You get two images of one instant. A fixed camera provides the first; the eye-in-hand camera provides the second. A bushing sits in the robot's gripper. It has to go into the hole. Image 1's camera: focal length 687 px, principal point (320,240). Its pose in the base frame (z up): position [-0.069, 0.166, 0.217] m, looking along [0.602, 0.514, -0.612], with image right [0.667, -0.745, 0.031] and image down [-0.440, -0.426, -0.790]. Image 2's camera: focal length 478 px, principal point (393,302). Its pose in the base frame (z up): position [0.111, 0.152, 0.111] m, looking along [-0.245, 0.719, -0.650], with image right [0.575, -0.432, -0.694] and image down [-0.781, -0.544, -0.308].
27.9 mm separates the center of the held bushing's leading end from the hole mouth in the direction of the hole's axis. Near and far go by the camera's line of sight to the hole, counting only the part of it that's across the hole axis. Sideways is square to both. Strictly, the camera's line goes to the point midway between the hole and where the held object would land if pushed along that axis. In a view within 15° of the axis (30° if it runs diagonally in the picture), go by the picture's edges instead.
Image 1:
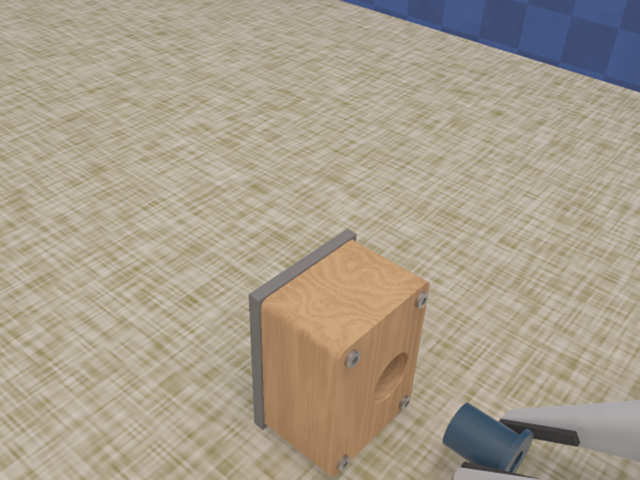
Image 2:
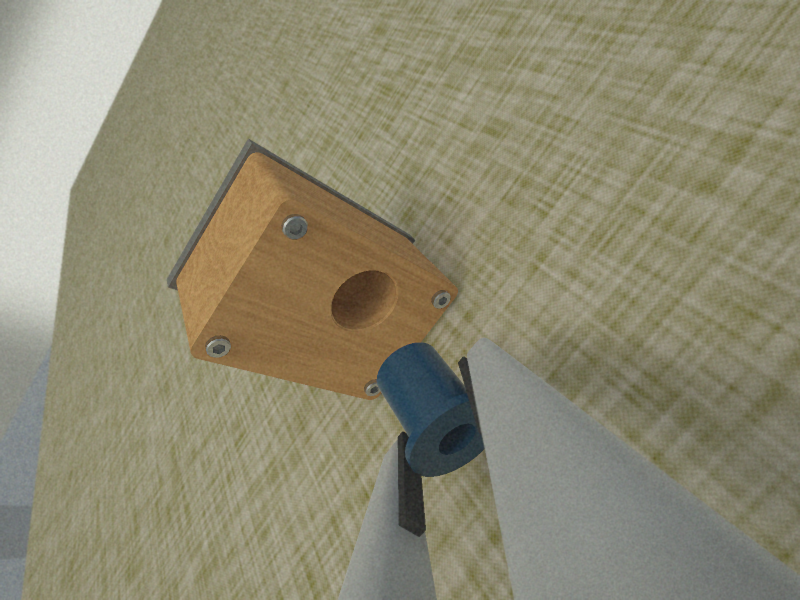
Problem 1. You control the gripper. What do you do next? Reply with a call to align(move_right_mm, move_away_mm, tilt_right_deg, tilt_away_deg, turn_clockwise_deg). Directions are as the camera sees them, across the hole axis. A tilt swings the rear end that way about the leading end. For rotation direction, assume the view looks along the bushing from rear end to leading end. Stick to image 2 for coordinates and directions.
align(1.2, -0.5, 0, 0, 0)
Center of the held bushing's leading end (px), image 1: (456,423)
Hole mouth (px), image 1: (391,377)
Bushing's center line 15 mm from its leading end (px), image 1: (495,449)
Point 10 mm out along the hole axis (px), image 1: (414,392)
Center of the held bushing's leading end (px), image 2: (407,369)
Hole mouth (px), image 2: (365,302)
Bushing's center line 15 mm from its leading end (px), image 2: (439,414)
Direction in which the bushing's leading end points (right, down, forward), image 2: [-0.44, -0.54, 0.72]
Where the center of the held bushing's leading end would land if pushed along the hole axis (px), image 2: (362,305)
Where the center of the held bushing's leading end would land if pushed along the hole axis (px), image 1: (389,379)
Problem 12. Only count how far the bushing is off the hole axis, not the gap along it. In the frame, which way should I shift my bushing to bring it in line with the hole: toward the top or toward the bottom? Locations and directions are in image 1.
top
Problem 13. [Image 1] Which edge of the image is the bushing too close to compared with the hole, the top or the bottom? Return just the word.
bottom
